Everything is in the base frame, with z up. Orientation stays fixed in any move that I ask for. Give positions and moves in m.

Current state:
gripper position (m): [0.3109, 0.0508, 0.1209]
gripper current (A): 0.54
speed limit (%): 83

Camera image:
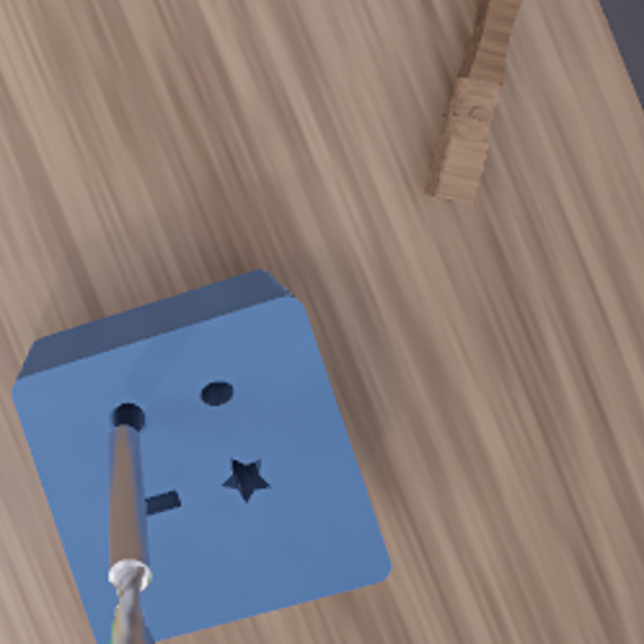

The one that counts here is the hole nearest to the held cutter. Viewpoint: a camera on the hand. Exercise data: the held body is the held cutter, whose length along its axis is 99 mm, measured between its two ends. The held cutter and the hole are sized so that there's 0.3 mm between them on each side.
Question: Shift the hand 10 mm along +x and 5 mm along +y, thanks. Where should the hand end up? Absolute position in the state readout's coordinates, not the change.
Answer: [0.3209, 0.0558, 0.1209]
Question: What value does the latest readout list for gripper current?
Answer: 0.54 A
